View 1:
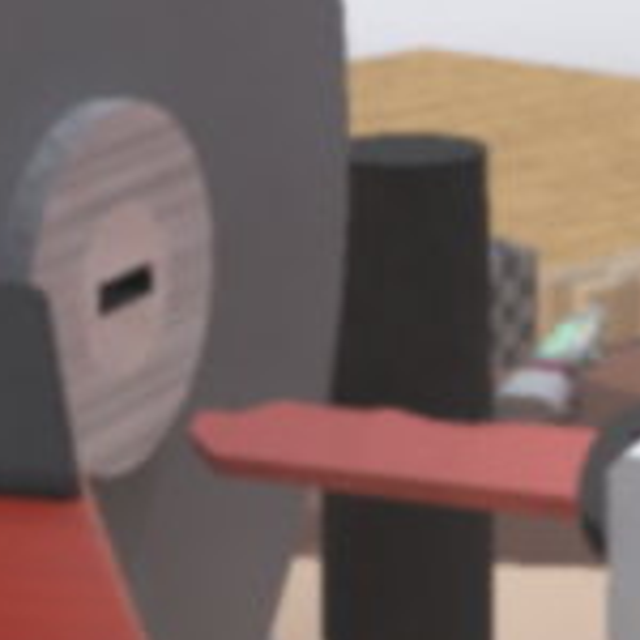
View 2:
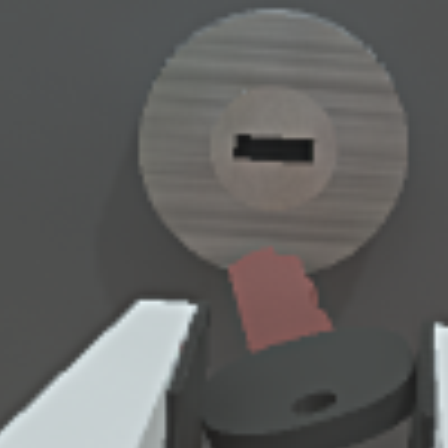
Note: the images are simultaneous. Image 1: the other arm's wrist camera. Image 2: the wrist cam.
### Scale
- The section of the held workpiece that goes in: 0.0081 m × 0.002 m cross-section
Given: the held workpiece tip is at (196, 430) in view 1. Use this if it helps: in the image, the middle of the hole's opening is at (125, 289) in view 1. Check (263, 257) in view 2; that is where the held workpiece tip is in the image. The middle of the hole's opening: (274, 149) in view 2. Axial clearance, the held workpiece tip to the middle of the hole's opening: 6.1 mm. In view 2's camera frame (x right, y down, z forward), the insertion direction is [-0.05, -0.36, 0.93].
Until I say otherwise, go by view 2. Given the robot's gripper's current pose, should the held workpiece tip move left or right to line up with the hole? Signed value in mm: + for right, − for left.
1
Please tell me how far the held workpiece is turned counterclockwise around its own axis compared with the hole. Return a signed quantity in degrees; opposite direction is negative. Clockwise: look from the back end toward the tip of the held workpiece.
18
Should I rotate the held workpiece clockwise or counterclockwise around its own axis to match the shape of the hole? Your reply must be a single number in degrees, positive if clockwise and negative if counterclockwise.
18
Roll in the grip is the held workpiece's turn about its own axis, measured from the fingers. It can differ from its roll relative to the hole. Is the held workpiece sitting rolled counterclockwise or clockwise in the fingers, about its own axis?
Counterclockwise
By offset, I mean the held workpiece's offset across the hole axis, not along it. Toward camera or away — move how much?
11 mm toward the camera.
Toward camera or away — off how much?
11 mm away from the camera.
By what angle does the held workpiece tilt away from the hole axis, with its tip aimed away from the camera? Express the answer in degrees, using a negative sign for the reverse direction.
0
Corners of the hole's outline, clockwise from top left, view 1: (97, 285), (151, 259), (152, 293), (98, 319)
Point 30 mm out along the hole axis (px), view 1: (499, 333)
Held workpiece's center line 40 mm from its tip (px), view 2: (310, 397)
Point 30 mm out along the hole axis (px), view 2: (276, 227)
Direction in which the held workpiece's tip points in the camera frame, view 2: [-0.15, -0.36, 0.92]
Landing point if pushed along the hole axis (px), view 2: (263, 241)
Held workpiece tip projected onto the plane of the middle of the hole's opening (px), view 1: (126, 419)
